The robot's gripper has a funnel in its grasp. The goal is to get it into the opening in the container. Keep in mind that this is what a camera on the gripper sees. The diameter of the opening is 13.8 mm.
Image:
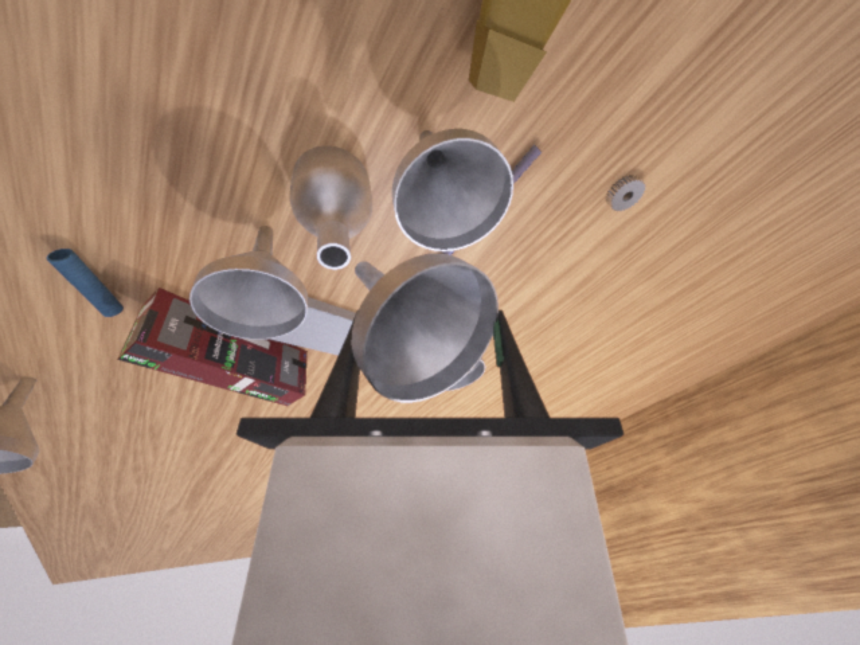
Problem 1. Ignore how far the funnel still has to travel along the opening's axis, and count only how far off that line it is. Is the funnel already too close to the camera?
No
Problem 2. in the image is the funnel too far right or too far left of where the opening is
too far right
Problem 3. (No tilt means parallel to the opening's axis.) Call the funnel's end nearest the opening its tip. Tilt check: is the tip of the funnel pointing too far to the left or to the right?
left
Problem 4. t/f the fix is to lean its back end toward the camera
false
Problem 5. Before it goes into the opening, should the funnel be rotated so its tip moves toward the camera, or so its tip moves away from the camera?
It should be rotated so its tip moves toward the camera.
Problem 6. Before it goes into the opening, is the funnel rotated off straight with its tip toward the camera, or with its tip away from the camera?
It's rotated with its tip away from the camera.
